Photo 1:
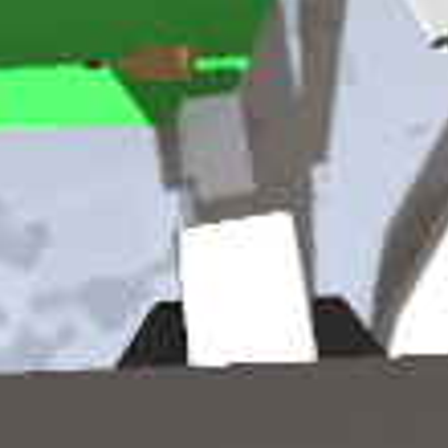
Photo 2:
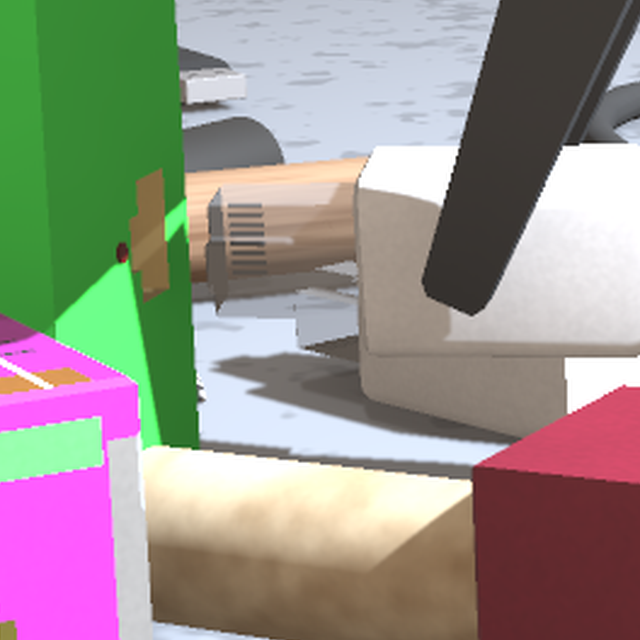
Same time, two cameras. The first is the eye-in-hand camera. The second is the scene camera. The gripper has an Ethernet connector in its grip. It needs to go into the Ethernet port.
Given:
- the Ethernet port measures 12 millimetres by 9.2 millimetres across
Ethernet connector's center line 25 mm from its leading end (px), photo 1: [246, 316]
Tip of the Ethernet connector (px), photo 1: [211, 108]
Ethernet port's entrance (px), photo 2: [152, 235]
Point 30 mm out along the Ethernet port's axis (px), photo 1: [174, 319]
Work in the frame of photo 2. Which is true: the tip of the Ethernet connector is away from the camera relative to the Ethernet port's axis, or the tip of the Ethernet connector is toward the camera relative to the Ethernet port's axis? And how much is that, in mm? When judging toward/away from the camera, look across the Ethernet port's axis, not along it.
Away, 6 mm
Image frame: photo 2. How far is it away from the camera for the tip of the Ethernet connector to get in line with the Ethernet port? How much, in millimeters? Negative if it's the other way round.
-6
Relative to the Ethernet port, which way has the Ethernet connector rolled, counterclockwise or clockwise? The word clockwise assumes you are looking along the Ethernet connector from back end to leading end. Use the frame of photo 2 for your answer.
Counterclockwise
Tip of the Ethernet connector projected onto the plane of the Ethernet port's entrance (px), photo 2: [174, 249]
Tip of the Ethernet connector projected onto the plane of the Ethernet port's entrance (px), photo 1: [210, 71]
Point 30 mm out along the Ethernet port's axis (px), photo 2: [451, 240]
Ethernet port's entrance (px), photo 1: [166, 63]
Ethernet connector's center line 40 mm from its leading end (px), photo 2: [628, 251]
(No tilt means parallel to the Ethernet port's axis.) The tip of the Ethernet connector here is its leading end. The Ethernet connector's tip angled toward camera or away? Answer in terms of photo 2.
toward
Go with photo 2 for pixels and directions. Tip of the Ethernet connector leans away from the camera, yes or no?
No
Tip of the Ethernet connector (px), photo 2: [218, 250]
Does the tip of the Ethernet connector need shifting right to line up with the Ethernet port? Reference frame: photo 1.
No
